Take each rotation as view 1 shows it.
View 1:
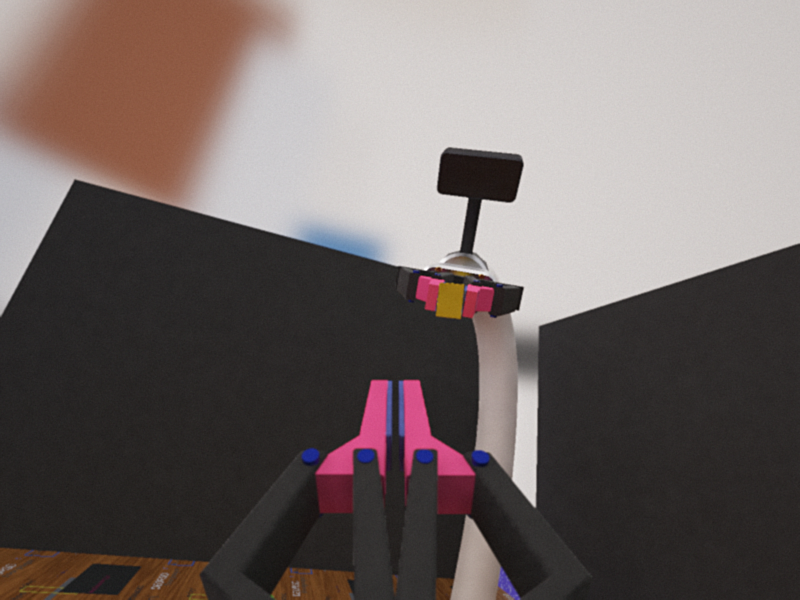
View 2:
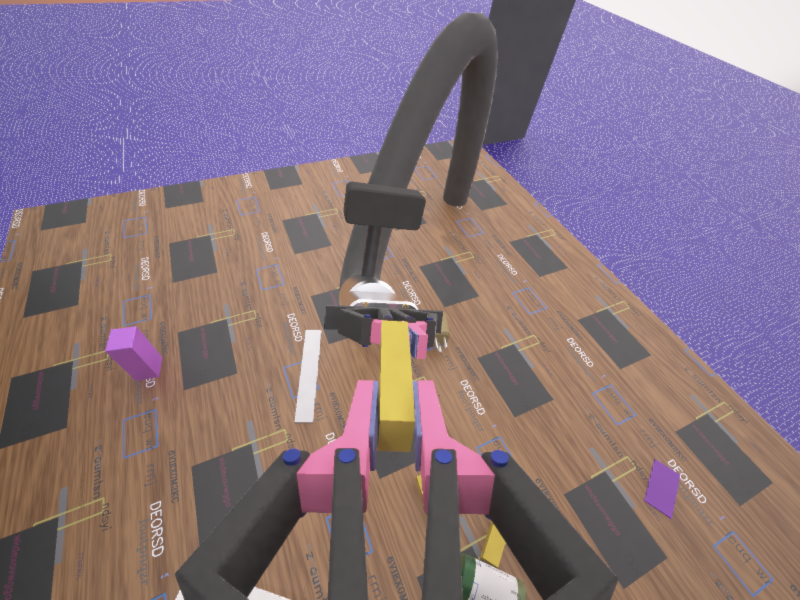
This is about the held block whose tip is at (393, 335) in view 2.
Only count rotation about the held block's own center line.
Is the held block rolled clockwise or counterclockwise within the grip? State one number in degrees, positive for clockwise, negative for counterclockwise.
-4
